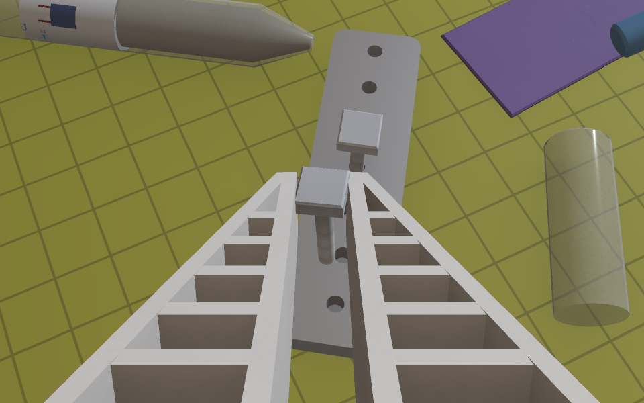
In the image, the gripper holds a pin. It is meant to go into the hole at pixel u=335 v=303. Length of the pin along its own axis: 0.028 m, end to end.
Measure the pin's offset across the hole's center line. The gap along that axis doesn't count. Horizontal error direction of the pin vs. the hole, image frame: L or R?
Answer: L
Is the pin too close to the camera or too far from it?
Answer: Too far
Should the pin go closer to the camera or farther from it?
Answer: Closer
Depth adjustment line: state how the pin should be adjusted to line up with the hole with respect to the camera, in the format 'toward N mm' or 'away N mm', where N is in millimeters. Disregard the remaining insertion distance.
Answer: toward 7.0 mm
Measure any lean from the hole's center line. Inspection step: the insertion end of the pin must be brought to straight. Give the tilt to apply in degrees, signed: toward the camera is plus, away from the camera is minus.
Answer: -12°
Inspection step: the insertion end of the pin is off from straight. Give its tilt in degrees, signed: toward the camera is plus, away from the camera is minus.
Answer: 12°
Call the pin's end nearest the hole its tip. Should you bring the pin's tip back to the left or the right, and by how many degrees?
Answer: The left, 3°
